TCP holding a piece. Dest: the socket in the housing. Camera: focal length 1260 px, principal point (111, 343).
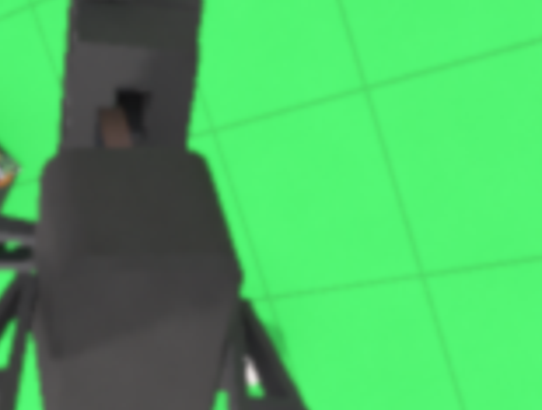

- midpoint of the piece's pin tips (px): (100, 177)
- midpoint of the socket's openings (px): (123, 172)
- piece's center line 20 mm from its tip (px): (117, 256)
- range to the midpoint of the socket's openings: 21.2 cm
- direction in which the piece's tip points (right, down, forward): [-0.14, -0.70, 0.70]
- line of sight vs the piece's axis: 38.1°
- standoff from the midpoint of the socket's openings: 2.3 mm
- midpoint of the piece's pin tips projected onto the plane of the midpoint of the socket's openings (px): (101, 170)
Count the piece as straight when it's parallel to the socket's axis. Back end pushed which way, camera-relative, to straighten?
Toward the camera.
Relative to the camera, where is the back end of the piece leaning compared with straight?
Away from the camera
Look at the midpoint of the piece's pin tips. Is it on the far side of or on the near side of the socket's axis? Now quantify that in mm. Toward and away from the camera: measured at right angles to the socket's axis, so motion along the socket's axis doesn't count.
0.4 mm to the near side
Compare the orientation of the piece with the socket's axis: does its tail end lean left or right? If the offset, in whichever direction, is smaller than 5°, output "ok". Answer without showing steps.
right
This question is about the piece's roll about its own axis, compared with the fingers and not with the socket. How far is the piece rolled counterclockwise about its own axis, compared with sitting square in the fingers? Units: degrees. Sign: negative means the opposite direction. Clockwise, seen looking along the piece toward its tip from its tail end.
-0.1
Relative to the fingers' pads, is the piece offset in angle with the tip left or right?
left
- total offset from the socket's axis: 3.9 mm
